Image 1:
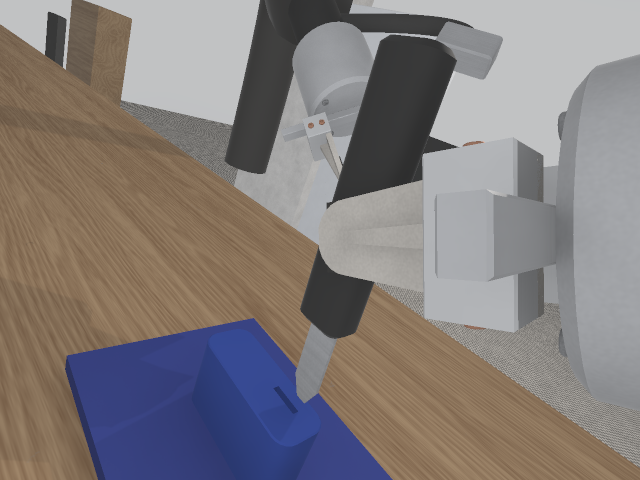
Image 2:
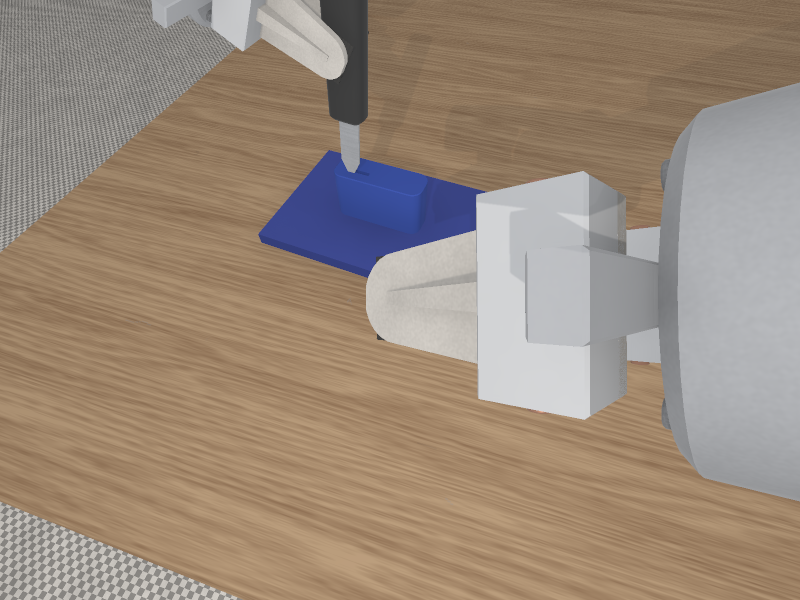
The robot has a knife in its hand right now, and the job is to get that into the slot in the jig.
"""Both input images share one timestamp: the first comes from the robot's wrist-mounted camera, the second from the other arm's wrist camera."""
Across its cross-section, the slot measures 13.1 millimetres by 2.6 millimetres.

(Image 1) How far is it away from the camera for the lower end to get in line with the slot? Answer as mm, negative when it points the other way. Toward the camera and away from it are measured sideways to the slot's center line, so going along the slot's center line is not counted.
-1.4
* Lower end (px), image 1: (301, 398)
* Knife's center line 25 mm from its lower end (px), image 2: (349, 134)
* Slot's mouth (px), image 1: (285, 399)

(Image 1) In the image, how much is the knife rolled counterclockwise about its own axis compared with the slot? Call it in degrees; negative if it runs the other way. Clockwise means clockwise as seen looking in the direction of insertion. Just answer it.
0

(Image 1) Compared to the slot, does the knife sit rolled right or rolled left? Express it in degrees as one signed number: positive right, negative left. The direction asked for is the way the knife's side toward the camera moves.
0

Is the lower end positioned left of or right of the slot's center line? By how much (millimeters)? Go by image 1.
5.3 mm right
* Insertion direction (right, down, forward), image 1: [-0.33, 0.88, 0.35]
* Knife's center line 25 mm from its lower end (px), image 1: (318, 346)
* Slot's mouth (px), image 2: (359, 172)
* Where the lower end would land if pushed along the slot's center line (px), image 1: (299, 402)
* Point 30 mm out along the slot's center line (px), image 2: (355, 128)
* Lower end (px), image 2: (351, 171)
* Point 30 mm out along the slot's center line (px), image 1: (311, 337)
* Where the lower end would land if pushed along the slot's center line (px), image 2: (351, 174)
